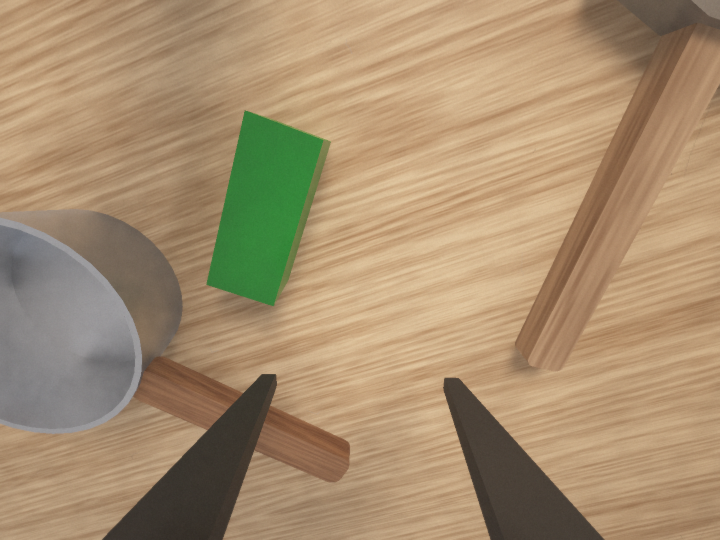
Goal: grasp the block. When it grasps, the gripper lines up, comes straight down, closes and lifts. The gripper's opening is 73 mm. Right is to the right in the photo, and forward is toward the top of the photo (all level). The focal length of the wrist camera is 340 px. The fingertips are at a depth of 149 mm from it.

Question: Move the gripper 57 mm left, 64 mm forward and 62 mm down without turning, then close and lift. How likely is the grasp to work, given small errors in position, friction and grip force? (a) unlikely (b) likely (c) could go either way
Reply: b

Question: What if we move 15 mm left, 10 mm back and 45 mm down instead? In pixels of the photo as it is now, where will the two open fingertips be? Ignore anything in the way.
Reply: (270, 342) and (397, 345)

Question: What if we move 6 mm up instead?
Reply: (273, 388) and (447, 392)

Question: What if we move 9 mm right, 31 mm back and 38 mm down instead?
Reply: (313, 382) and (440, 384)

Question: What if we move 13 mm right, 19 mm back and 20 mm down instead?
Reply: (314, 385) and (458, 388)
